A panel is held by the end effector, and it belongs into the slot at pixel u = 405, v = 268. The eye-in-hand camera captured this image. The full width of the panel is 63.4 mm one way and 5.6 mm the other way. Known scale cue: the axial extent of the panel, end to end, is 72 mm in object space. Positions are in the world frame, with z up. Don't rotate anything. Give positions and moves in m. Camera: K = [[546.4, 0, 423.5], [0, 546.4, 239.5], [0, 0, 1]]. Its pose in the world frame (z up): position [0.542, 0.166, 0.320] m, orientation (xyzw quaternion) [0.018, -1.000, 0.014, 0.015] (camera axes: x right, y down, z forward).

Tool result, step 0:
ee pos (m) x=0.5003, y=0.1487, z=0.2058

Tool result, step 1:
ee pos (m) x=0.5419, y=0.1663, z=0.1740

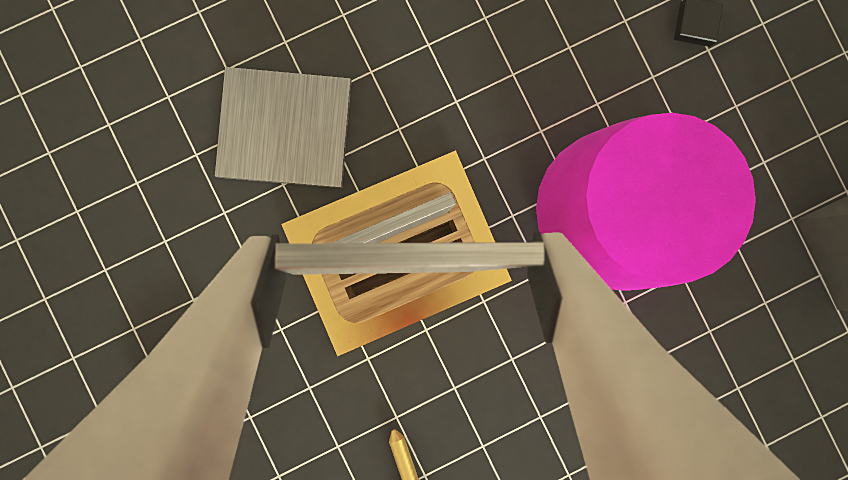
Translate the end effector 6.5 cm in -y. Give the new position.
x=0.5419, y=0.1013, z=0.1740
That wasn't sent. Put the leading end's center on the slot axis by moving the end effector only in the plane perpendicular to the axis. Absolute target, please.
x=0.5341, y=0.1691, z=0.1740
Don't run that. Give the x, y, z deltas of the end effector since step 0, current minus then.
x=0.0416, y=0.0176, z=-0.0318
